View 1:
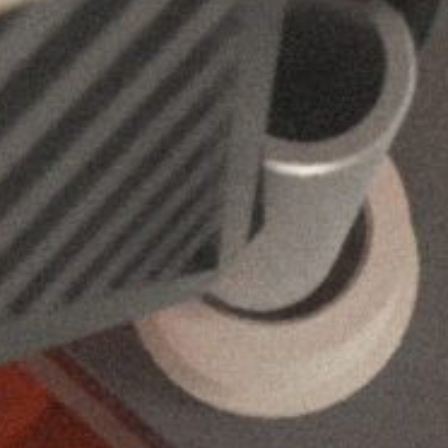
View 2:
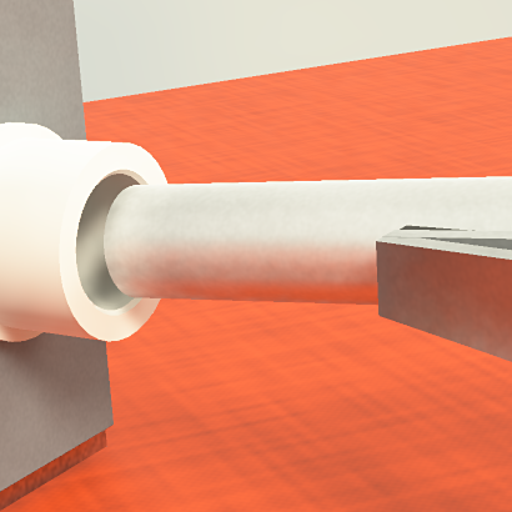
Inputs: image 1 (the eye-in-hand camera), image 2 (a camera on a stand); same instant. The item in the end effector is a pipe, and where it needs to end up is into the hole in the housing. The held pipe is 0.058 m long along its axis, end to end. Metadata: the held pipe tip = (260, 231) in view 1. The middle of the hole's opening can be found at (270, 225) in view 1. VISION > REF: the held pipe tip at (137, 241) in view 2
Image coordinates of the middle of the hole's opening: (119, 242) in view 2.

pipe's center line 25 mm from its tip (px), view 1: (275, 172)
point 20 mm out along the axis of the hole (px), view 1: (270, 168)
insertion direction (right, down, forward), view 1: [0.01, 0.33, 0.94]
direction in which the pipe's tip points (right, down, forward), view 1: [-0.05, 0.29, 0.96]
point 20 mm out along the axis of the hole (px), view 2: (245, 254)
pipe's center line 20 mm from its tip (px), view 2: (262, 241)
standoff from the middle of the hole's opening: 1.9 mm
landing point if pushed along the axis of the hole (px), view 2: (126, 240)
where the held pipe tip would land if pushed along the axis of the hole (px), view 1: (260, 236)
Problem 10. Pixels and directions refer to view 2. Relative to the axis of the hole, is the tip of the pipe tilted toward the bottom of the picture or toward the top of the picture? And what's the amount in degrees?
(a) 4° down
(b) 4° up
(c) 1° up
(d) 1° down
a
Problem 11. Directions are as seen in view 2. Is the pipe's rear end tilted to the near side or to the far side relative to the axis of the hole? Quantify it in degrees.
near side, 1°
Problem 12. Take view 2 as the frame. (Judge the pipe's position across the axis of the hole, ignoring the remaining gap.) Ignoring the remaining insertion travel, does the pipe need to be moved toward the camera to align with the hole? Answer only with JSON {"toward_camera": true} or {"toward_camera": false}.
{"toward_camera": true}
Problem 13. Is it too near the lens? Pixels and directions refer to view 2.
No
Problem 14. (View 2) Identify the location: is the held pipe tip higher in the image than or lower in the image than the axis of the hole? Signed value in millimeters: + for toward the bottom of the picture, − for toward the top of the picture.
-0.4
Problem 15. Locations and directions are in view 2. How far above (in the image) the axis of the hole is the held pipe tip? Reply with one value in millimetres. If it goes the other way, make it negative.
0.4
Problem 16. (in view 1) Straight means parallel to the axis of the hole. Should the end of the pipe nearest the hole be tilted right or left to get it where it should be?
right
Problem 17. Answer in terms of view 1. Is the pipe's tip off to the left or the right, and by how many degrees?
The left, 3°
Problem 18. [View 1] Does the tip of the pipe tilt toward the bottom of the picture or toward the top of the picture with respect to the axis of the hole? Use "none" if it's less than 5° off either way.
none
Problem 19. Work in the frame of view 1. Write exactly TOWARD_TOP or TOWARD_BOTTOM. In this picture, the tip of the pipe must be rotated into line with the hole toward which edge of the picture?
TOWARD_BOTTOM
